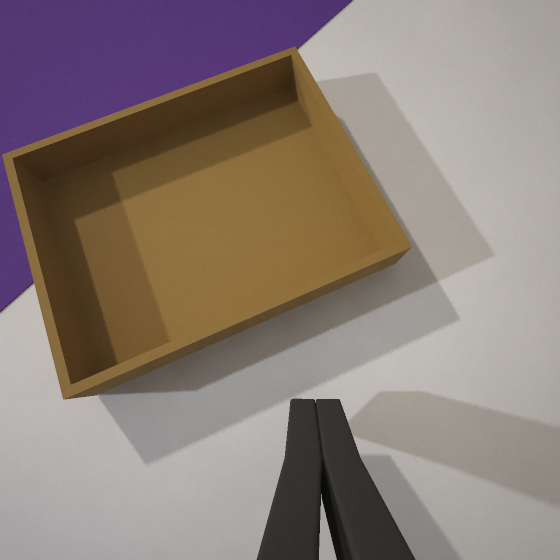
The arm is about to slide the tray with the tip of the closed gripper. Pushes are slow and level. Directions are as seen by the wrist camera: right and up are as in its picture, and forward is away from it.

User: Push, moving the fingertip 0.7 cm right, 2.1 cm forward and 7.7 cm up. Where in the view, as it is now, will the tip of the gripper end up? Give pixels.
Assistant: (326, 226)

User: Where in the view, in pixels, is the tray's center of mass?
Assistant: (204, 214)

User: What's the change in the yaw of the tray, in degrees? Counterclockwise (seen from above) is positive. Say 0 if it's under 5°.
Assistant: 21

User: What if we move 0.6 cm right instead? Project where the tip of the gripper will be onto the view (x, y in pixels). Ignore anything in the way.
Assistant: (330, 418)

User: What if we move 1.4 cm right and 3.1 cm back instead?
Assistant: (375, 462)

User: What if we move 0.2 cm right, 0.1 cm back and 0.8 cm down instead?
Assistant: (321, 440)

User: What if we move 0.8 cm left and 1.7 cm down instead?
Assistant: (294, 464)

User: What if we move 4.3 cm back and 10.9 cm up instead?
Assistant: (332, 62)
